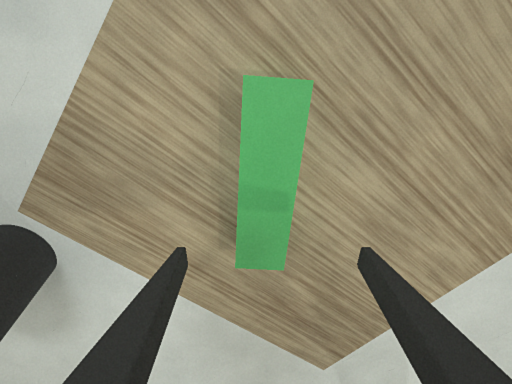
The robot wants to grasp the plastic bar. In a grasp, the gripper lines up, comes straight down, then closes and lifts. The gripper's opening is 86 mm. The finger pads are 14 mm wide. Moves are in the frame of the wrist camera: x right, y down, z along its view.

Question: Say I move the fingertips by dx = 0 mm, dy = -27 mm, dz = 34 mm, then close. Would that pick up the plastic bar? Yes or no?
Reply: No
